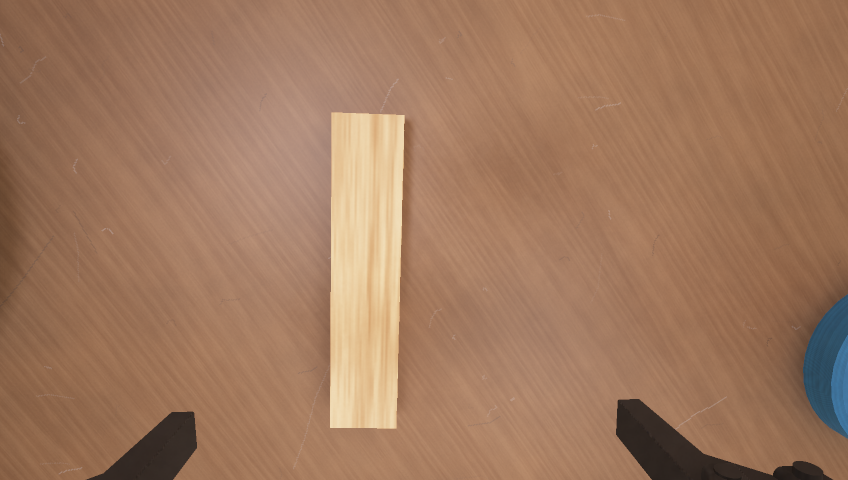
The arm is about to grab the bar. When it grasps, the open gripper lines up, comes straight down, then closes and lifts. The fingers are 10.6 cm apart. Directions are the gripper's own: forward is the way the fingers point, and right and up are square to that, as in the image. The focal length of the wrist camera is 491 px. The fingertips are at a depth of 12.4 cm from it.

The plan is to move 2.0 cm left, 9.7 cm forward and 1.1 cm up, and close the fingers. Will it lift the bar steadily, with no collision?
No

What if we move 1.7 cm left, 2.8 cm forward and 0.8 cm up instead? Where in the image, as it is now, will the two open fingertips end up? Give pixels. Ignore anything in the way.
(174, 357) and (524, 349)

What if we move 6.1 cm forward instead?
(264, 343) and (548, 337)

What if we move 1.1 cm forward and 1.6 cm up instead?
(207, 351) and (602, 342)

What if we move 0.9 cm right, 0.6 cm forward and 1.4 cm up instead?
(237, 365) and (642, 355)

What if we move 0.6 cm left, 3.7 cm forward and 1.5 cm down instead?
(229, 414) and (550, 405)

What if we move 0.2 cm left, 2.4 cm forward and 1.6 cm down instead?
(228, 438) and (576, 428)

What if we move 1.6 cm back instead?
(165, 468) and (646, 453)
